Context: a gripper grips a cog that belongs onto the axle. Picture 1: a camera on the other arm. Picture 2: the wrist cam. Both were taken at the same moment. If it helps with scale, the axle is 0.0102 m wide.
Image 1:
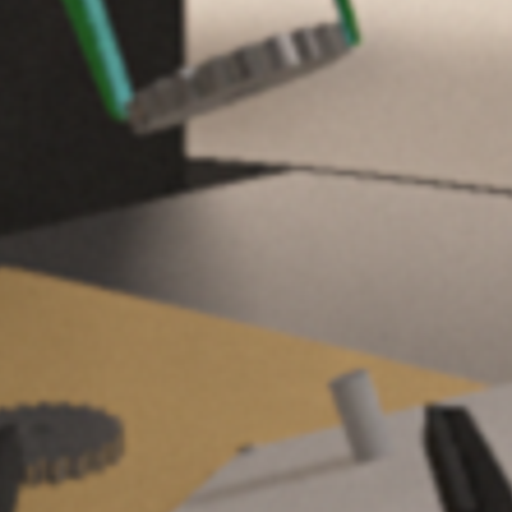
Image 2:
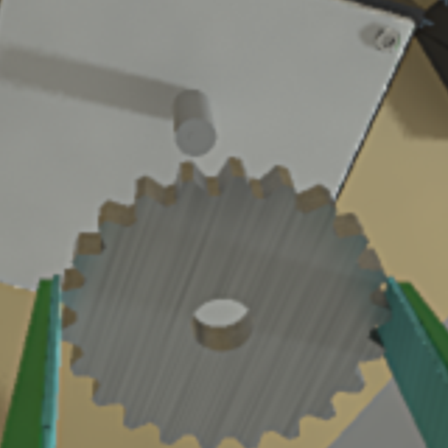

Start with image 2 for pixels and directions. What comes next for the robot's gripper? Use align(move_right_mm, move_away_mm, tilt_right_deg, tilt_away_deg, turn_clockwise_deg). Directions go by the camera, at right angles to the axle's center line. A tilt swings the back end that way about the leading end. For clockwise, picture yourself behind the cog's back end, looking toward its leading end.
align(0.0, -0.1, 1, 0, 0)

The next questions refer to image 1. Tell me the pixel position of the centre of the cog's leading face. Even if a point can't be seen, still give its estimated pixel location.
[243, 92]

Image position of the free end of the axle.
[347, 376]

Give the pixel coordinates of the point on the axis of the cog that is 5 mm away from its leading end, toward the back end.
[235, 72]

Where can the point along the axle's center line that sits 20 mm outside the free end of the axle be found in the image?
[319, 299]

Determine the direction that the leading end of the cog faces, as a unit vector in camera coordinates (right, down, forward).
[0.36, 0.91, 0.21]

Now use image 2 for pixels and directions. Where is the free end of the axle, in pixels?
[195, 137]

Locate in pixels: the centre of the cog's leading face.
[219, 301]

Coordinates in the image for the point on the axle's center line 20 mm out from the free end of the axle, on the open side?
[200, 172]

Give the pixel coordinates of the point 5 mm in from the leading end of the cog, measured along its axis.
[221, 317]

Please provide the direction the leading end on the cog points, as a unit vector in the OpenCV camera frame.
[0.07, -0.44, 0.89]

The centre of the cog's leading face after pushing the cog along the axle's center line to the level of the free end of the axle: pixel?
[195, 137]

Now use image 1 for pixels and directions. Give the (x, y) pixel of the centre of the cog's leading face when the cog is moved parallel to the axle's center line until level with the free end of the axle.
[347, 376]
